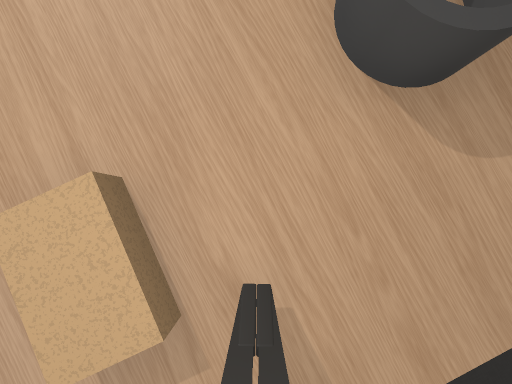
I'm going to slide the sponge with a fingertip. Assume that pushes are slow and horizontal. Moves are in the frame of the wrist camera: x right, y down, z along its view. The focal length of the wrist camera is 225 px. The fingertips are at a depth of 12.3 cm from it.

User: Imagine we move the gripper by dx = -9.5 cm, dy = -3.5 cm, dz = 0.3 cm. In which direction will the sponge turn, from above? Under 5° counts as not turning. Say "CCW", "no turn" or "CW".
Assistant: CCW

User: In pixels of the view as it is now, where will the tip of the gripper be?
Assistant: (86, 225)
